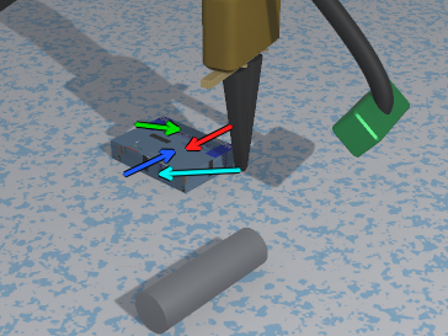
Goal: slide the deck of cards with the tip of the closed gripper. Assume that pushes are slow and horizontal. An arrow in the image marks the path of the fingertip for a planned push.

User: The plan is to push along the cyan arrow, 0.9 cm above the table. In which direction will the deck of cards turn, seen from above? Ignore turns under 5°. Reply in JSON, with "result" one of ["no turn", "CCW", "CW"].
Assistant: {"result": "CW"}
